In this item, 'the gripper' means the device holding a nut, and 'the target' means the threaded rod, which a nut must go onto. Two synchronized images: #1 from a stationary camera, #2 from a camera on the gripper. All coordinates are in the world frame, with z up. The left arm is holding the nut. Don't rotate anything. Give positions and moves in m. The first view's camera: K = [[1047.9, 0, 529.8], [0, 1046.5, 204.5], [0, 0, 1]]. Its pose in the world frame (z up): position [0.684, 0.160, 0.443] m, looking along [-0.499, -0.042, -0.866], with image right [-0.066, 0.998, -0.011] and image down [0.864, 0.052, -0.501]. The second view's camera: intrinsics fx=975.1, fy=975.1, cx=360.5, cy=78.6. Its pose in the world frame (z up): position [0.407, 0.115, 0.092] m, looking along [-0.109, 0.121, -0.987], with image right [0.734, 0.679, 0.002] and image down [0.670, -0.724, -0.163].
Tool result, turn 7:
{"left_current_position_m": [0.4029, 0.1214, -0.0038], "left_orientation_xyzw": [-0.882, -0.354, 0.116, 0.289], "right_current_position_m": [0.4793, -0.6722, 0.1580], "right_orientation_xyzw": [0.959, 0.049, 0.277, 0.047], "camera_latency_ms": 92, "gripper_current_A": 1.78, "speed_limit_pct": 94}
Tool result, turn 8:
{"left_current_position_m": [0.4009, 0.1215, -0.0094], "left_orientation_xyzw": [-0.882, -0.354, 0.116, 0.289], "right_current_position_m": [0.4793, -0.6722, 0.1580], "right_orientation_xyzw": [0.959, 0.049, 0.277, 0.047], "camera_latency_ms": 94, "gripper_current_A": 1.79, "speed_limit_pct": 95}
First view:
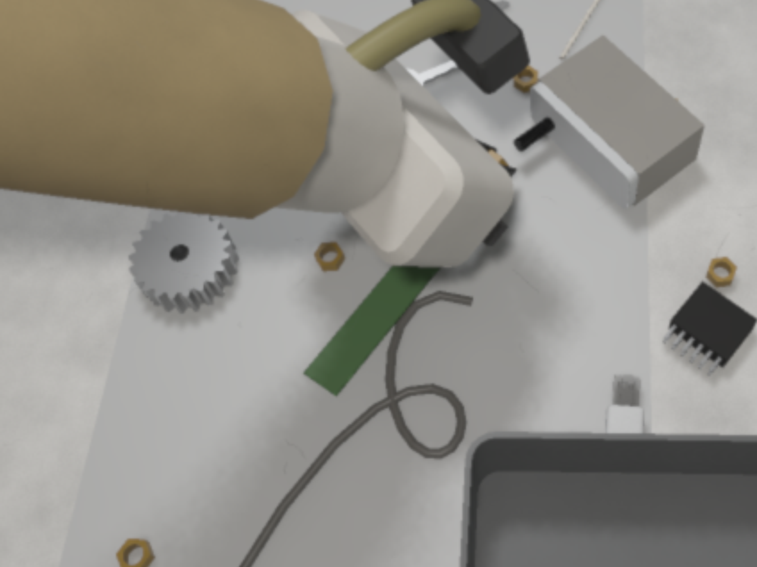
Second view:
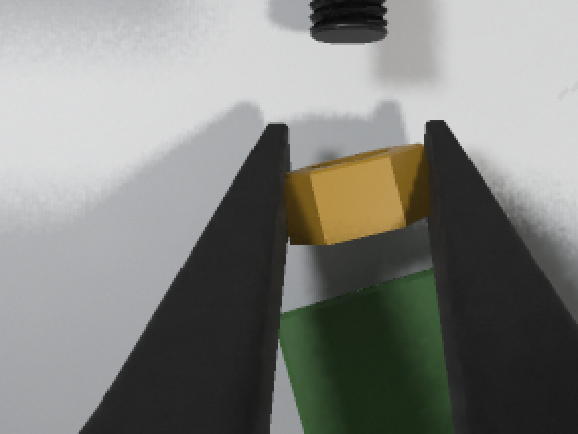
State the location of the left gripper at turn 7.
[0.4029, 0.1214, -0.0038]
